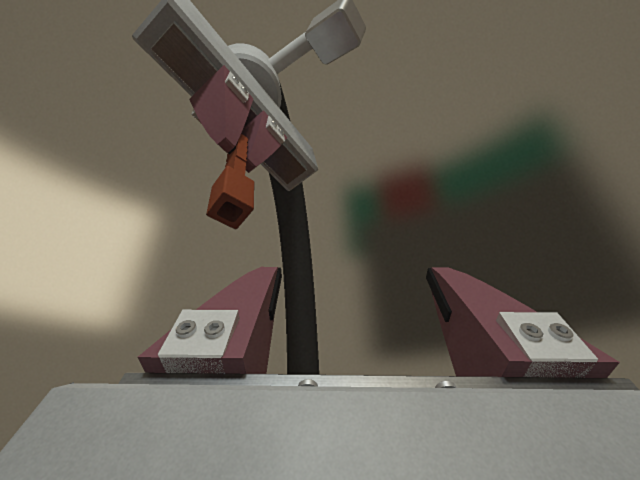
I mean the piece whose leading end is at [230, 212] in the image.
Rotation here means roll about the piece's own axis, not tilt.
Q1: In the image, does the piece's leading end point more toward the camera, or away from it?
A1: Toward
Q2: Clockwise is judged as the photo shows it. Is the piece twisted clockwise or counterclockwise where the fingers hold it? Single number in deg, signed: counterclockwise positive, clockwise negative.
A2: 12
